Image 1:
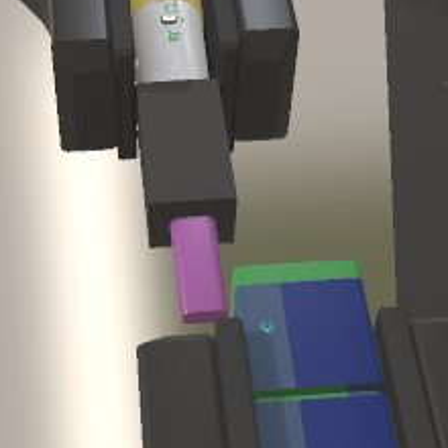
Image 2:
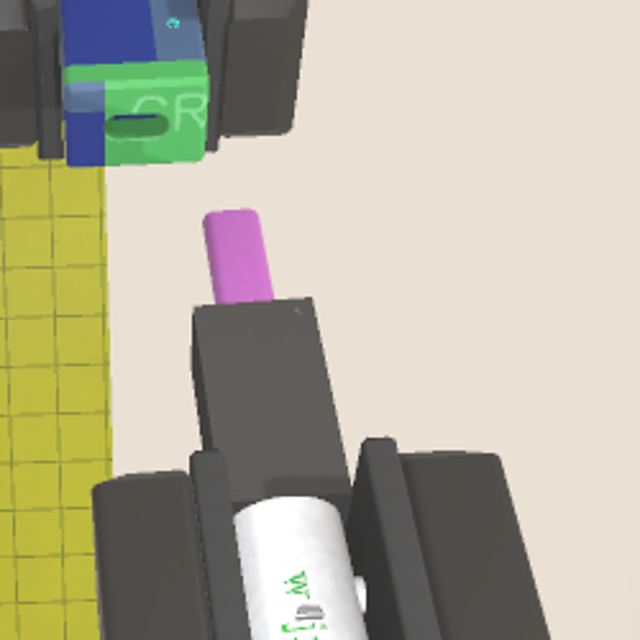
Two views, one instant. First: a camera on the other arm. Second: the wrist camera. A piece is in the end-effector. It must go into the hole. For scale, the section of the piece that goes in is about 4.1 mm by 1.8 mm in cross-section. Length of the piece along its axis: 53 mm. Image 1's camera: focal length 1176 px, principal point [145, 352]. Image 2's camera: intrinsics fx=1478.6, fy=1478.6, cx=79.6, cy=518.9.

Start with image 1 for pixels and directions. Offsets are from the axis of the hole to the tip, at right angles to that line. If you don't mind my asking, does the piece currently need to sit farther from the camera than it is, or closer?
closer
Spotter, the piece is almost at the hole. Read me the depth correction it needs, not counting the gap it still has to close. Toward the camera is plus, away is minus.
+5.6 mm
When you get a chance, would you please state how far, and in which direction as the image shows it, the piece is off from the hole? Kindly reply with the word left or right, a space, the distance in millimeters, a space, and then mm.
left 7.4 mm
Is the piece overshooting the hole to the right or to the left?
left
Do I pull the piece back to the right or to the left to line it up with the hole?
right
